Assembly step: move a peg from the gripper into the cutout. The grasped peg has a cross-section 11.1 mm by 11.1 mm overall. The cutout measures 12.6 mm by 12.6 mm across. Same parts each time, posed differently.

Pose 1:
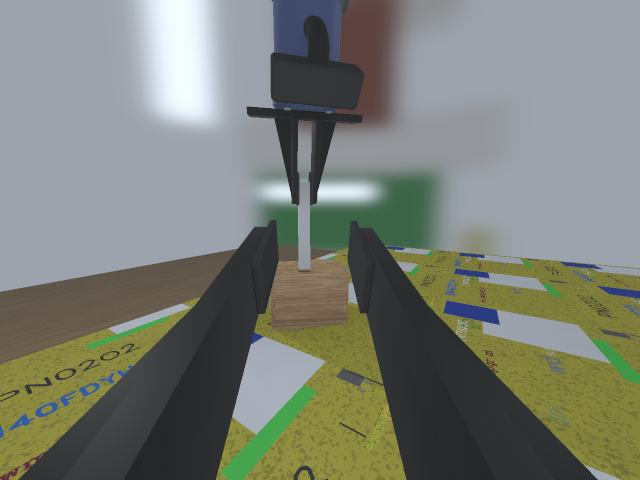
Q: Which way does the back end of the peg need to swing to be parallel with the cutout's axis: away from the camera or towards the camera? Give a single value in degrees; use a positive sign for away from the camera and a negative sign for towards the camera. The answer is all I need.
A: 0
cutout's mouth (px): [304, 270]

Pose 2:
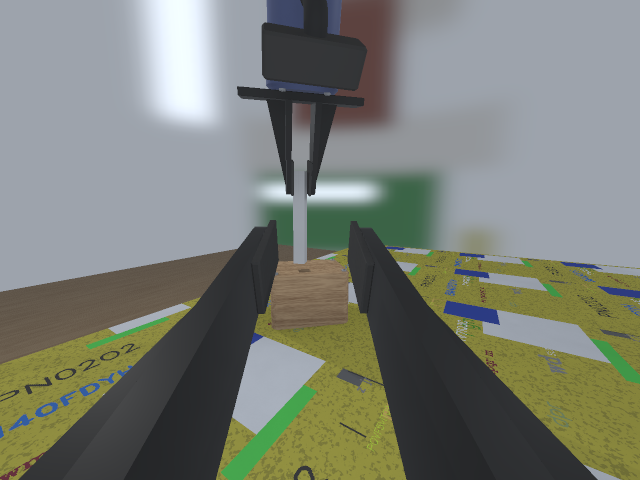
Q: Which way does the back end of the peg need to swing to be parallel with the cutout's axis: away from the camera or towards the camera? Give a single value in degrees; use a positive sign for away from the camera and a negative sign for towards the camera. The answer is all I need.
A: 3
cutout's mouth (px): [304, 270]

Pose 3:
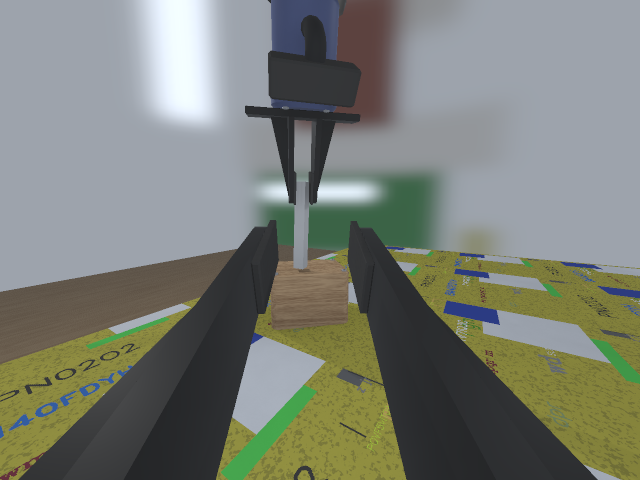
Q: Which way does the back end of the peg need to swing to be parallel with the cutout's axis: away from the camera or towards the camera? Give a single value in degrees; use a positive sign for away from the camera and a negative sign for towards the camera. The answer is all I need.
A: 2
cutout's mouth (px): [304, 270]
